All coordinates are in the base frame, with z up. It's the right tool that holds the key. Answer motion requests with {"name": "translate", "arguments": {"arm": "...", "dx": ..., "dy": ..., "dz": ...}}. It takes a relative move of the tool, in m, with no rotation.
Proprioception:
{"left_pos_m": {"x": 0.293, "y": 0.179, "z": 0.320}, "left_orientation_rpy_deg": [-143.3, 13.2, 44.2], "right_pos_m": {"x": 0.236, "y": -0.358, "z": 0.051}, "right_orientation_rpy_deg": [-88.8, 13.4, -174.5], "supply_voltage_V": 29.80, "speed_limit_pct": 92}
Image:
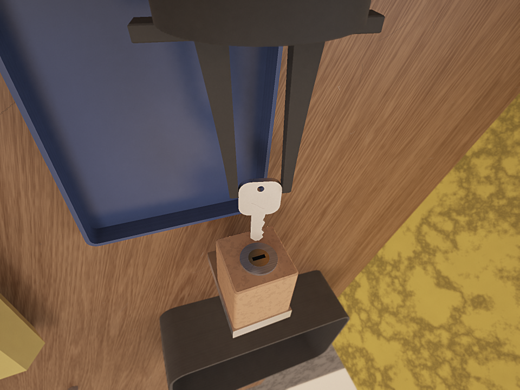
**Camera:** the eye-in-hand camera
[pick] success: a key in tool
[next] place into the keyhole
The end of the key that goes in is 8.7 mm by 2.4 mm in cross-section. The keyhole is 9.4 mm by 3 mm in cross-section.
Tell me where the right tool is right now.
{"x": 0.236, "y": -0.358, "z": 0.051}
